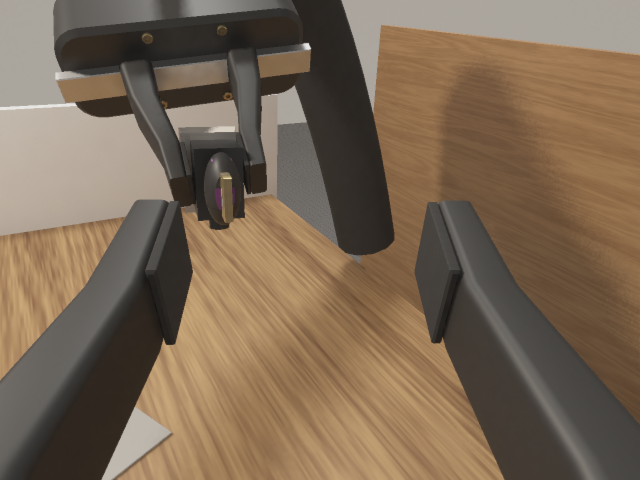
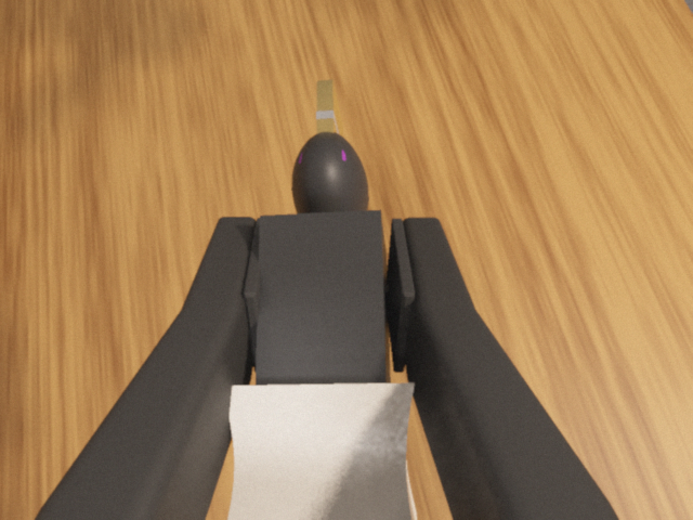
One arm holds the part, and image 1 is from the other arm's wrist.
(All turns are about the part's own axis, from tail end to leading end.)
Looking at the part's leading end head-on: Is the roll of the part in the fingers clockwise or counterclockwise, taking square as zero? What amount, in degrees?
clockwise, 7.5°
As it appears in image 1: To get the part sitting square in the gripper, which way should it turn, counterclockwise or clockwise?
counterclockwise
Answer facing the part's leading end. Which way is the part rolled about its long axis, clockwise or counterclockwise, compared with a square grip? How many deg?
clockwise, 7.5°
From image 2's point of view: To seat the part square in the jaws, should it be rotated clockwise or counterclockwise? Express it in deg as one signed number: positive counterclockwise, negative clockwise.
-7.5
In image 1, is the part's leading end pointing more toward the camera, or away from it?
toward
